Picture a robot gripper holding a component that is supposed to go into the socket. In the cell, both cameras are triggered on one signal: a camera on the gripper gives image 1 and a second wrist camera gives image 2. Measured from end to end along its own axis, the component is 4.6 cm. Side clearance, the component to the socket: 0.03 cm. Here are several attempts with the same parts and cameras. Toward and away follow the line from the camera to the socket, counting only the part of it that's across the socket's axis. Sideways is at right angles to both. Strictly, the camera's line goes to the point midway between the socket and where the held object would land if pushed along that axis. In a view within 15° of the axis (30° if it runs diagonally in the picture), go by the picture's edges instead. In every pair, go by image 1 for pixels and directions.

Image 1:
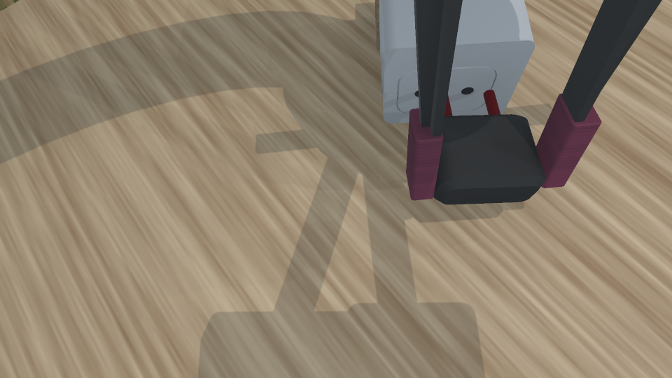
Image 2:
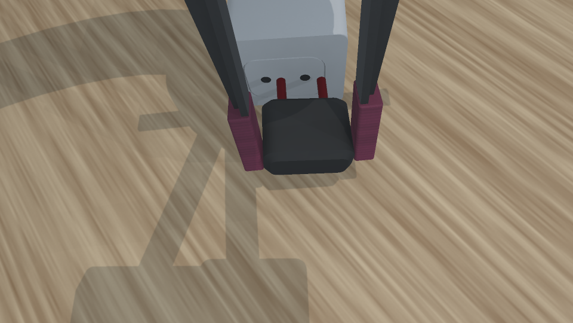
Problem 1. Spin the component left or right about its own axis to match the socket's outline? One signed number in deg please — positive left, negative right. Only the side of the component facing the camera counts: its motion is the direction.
7
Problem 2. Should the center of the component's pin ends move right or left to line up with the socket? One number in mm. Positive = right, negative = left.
-8.2
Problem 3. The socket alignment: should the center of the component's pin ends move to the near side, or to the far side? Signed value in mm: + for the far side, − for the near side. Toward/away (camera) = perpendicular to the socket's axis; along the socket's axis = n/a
1.5
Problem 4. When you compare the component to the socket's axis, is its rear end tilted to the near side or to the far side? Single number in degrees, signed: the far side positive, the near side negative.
-2
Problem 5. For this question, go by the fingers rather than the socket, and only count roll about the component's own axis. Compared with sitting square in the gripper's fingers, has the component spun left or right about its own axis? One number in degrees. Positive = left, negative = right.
-7
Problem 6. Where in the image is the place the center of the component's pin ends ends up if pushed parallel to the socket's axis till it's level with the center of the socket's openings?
(464, 86)
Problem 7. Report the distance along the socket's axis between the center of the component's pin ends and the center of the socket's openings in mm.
3.2 mm

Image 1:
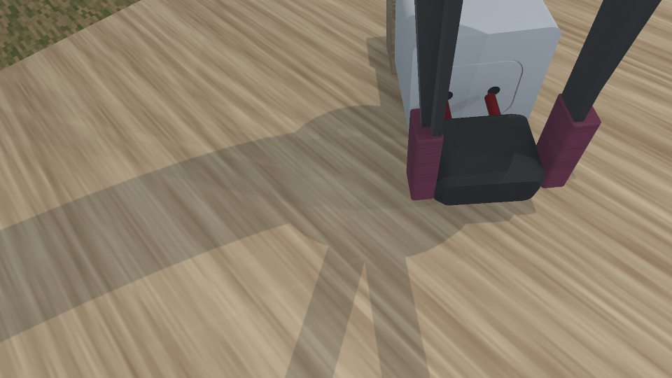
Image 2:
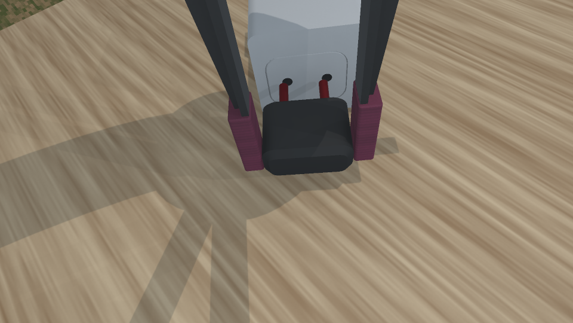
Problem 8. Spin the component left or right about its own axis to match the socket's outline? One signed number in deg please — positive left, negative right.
0
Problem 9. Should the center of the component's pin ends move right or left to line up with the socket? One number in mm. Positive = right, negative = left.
2.1
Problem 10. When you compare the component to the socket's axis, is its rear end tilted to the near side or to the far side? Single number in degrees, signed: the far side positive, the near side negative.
2
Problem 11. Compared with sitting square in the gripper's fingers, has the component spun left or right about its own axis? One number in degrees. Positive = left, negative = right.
0
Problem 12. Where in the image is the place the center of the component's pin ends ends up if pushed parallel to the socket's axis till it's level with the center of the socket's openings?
(465, 95)
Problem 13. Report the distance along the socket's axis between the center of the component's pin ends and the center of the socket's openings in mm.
1.6 mm

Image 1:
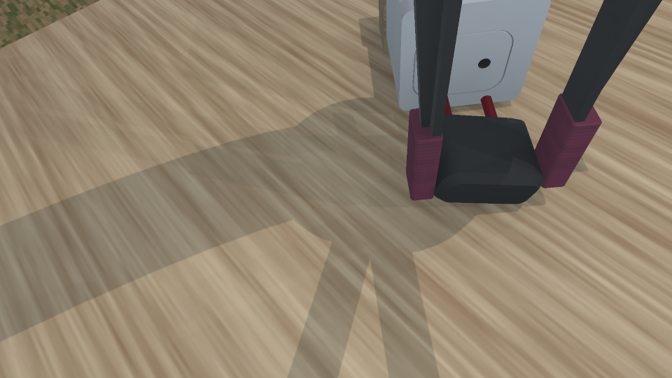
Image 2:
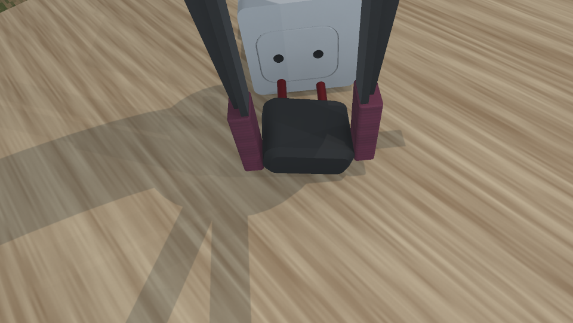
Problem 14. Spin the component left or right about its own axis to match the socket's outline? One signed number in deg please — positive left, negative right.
14
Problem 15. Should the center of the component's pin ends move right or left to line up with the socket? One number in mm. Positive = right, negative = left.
2.5
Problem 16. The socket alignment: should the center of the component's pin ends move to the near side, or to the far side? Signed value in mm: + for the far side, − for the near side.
-6.9
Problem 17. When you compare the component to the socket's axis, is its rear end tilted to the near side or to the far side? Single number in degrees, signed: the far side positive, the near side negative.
4
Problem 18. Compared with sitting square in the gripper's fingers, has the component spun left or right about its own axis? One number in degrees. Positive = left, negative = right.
-14
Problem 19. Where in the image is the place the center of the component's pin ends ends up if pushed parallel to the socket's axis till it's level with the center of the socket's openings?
(458, 79)
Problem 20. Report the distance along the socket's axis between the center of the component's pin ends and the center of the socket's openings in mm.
10.2 mm

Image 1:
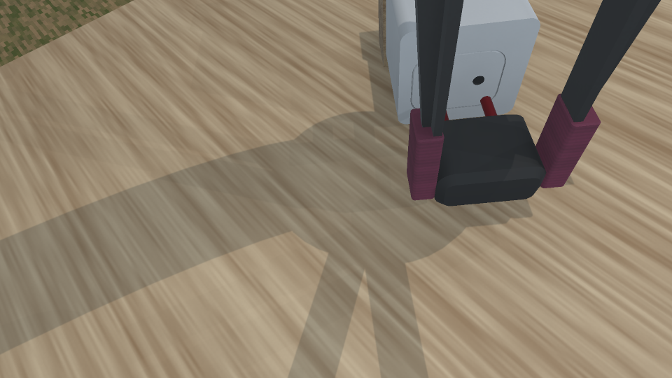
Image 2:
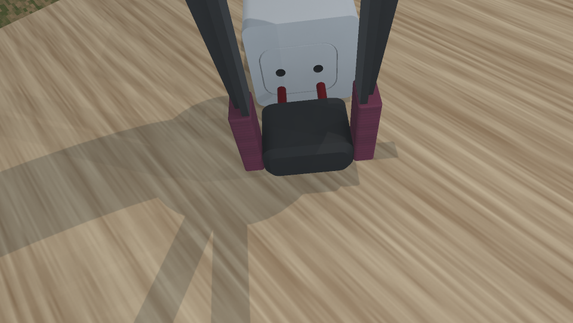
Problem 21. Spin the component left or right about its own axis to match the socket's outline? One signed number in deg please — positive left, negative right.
0
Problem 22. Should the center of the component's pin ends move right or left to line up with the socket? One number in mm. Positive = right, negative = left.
0.0
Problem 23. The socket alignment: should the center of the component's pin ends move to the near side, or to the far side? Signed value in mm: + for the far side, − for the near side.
0.0
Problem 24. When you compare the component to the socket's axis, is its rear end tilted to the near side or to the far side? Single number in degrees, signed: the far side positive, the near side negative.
0
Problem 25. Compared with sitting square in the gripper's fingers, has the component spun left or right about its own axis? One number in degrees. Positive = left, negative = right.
0
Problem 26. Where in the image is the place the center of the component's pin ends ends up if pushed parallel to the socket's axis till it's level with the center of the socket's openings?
(456, 82)
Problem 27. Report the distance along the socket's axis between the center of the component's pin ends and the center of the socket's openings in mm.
11.4 mm

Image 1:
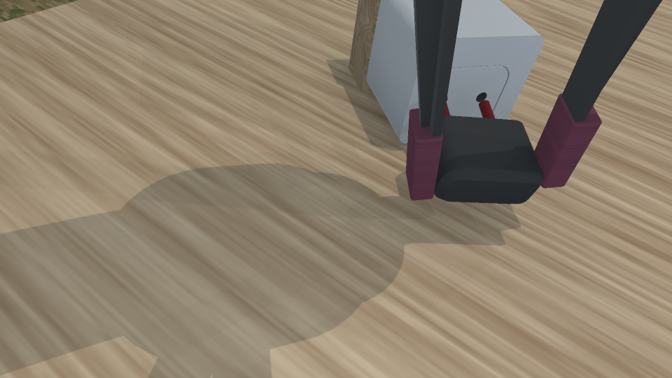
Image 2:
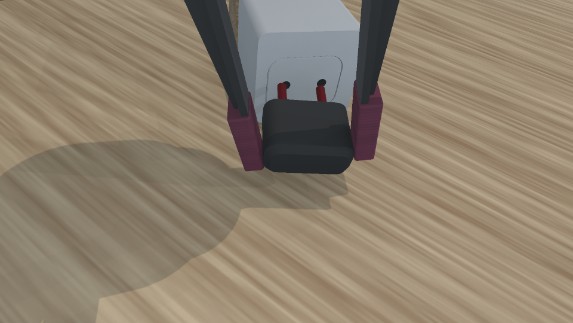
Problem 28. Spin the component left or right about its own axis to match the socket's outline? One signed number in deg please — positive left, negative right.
0
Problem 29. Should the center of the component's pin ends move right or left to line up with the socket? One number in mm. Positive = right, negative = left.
0.7
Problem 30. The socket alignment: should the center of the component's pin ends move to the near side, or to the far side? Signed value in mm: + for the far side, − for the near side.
3.7
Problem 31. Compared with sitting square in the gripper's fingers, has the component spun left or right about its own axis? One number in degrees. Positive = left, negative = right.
-14
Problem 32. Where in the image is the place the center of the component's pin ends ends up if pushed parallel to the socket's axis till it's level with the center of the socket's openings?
(457, 95)
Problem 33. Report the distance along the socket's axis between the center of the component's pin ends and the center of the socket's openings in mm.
4.7 mm
